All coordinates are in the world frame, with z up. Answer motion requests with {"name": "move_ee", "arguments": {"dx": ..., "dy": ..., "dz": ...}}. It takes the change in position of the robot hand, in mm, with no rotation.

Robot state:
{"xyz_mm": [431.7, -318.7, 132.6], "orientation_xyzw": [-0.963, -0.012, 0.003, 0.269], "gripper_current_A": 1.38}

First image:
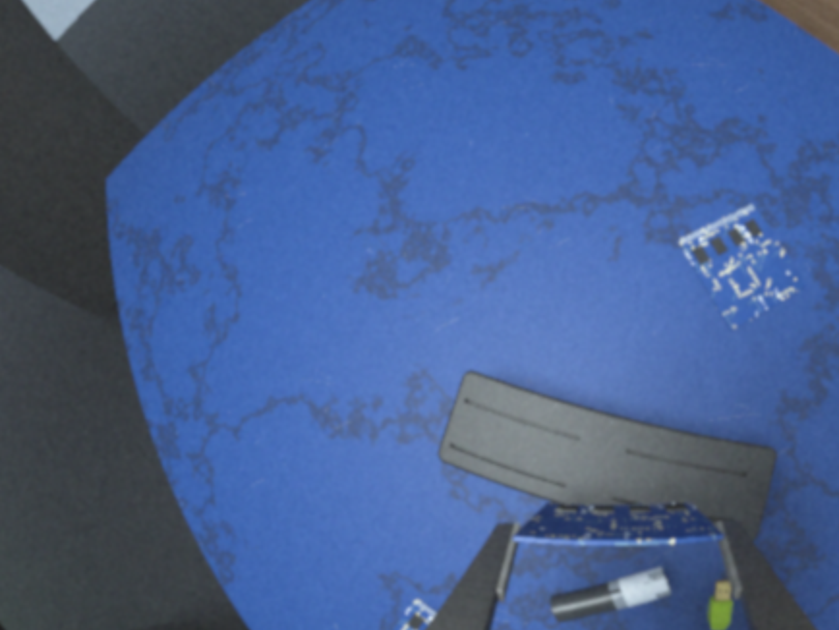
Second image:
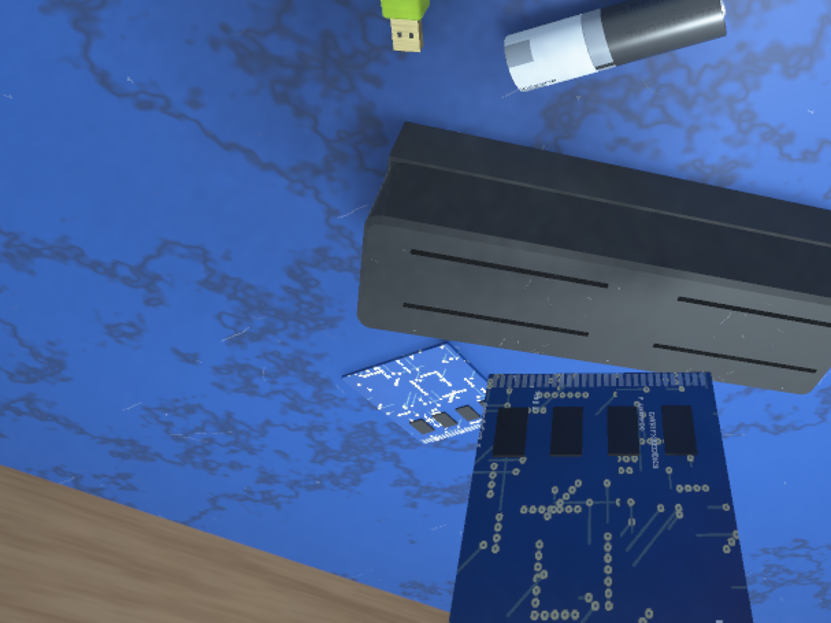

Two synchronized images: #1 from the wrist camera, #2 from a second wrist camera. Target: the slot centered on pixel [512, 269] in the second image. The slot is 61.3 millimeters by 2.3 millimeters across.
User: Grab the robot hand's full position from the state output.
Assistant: [431.7, -318.7, 132.6]

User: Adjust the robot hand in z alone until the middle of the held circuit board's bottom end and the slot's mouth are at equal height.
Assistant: {"name": "move_ee", "arguments": {"dx": 0.0, "dy": 0.0, "dz": -29.1}}

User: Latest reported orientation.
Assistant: [-0.963, -0.012, 0.003, 0.269]

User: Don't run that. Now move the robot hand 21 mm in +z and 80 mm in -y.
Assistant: {"name": "move_ee", "arguments": {"dx": 0.0, "dy": -80.0, "dz": 21.0}}
